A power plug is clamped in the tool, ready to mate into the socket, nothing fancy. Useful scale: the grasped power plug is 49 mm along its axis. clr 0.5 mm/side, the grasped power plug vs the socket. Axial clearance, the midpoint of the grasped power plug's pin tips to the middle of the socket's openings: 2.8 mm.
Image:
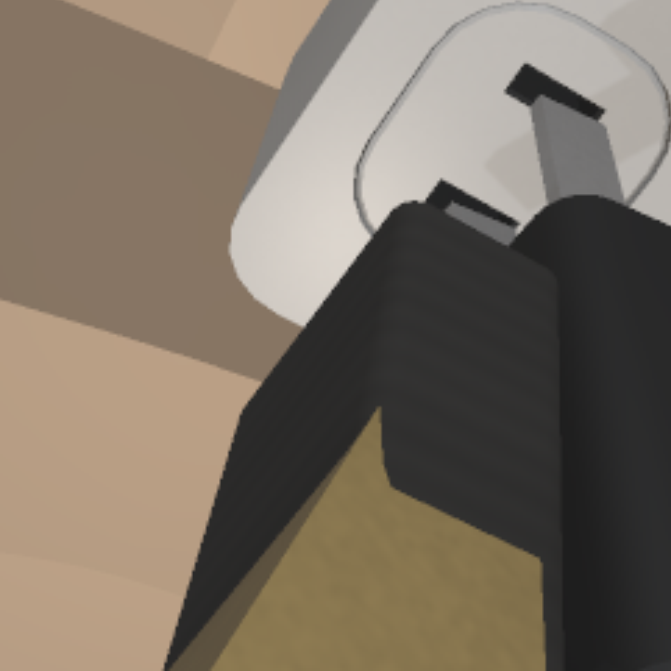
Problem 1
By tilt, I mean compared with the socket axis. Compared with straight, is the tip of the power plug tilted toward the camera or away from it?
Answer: The tip is tilted 12° toward the camera.
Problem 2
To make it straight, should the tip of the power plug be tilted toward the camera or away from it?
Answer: The tip should be tilted 12° away from the camera.
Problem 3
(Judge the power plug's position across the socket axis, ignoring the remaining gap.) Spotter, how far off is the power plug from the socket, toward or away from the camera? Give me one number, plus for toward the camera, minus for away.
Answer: +0.8 mm
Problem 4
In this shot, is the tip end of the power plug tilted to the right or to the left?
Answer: It's tilted to the left.
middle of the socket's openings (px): (512, 158)
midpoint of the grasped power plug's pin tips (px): (522, 167)
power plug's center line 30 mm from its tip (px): (575, 495)
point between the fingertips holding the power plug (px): (614, 462)
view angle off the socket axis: 29 degrees
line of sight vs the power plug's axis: 42 degrees
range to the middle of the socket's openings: 10.4 cm
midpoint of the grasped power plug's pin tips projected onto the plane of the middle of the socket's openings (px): (521, 150)
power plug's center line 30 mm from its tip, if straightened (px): (534, 423)
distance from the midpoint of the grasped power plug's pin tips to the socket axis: 1.1 mm
